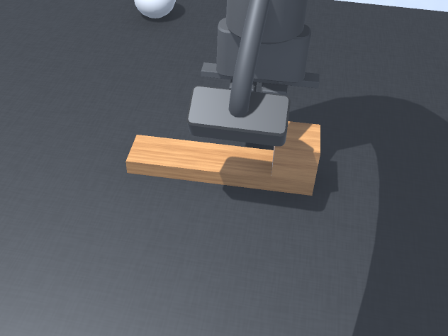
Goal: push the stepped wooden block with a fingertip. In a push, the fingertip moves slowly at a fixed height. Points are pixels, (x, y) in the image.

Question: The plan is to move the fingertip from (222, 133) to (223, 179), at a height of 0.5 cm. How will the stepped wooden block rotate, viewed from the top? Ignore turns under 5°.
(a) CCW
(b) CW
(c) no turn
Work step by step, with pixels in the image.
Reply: In the image, it goes mostly down.
The center of mass is at (246, 159). Projected to the push's height, it's at (245, 168).
The push's line passes left of the center of mass.
Pushing down, left of the center of mass, turns it counterclockwise.
Answer: a
